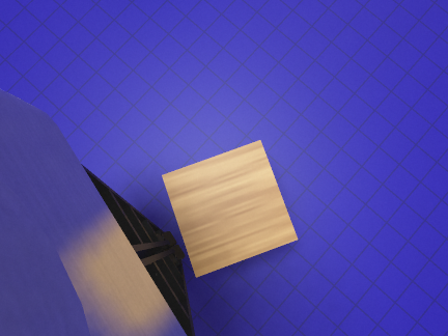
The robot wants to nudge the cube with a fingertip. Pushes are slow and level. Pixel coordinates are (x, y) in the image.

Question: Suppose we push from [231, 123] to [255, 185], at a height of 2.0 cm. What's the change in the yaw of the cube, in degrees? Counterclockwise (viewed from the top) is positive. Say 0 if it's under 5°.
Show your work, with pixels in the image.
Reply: In the image, it goes mostly down.
The center of mass is at [230, 207].
The push's line passes right of the center of mass.
Pushing down, right of the center of mass, turns it clockwise.
Answer: -29
